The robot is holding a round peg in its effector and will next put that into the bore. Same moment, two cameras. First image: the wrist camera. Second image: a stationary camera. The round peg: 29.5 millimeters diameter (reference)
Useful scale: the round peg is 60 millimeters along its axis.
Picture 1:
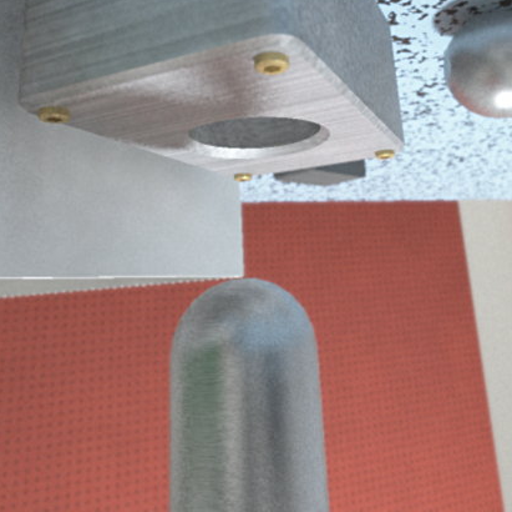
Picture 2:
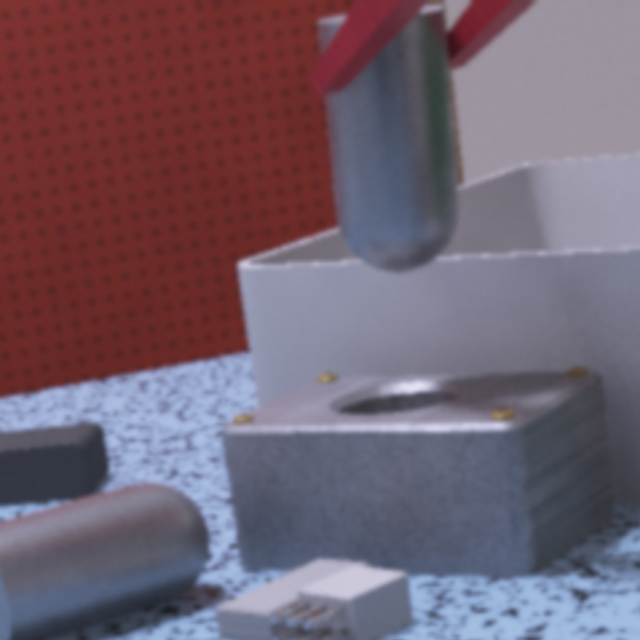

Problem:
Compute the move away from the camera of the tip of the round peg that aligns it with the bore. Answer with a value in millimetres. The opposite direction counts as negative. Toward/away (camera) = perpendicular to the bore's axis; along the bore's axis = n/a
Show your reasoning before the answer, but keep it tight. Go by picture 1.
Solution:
Picture 1: tip at [241, 279], bore at [255, 140]
Picture 2: tip at [403, 270], bore at [398, 397]
Let g be the gap along the axis, d the offset away from picture 1's camera, and s the offset to the right in picture 1
s ≈ -4.4 mm
In picture 1 it looks 29.0 mm out along the axis: 0.96 g + 0.27 d = 29.0
In picture 2 it looks 4.9 mm across the axis (right is positive): -0.55 d - 0.83 s = 4.9
Solving: g = 30.8 mm, d = -2.3 mm
Answer: 2.3
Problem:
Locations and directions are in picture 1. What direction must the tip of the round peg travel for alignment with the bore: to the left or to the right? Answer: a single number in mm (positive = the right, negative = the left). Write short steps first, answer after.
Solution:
Tip at [241, 279], bore at [255, 140]
Gap along the axis ≈ 30.8 mm
Pushed straight in, it lands at [236, 138]
Its miss has a component of 19.3 px to the left
Scale that way ≈ 4.41 px/mm
Offset = 19.3 / 4.41 = 4.4 mm
Answer: 4.4
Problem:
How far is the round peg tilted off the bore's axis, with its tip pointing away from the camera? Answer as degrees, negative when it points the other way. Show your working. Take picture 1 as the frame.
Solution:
Tip at [241, 279]
30 mm back along its center line: [247, 440]
If it were straight, that would be at [248, 438]
The difference has a component of 1.9 px nearer to the camera
At about 1.35 px/mm, that's 1.9 / 1.35 = 1.4 mm
Its tail end leans asin(1.4 / 30) = 3° that way, so its tip points further from the camera
Answer: 3
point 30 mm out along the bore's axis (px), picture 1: [262, 274]
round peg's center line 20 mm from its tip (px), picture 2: [396, 187]
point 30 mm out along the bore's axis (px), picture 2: [383, 276]
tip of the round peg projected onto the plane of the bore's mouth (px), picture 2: [417, 394]
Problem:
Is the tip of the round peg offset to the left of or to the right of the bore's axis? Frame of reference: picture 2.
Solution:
right
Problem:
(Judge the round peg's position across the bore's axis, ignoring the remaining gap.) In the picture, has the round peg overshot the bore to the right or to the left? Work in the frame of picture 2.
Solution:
It has overshot to the right.
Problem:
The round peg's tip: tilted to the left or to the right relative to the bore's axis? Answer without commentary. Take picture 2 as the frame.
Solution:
left
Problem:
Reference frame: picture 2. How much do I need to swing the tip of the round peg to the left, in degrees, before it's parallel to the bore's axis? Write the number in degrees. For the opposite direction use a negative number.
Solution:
-2
